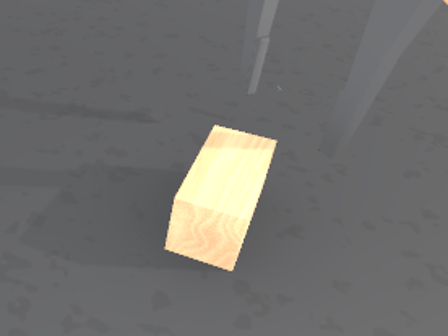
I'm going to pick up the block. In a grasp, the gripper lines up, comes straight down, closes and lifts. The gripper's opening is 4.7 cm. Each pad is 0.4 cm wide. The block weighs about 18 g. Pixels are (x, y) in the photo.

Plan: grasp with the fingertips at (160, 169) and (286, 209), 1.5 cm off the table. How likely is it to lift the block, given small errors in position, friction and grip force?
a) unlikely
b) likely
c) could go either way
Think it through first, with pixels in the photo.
Way in: clear.
The fingers overlap it by 0.8 cm from their tips.
Width at the pads: 2.3 cm
Once gripped, the pads press on it head-on.
Weight: about 18 g
Center of mass: (222, 192), 0.3 cm horizontally from the middle of where it's gripped
The pads can hold that.
Answer: b
